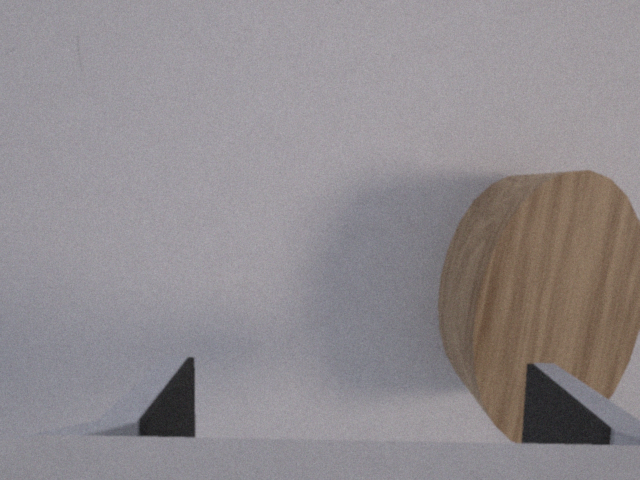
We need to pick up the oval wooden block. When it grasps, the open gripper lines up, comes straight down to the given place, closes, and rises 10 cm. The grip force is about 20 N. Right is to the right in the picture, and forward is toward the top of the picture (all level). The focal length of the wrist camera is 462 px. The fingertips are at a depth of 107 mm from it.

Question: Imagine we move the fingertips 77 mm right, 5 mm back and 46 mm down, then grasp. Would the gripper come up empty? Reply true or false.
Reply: true
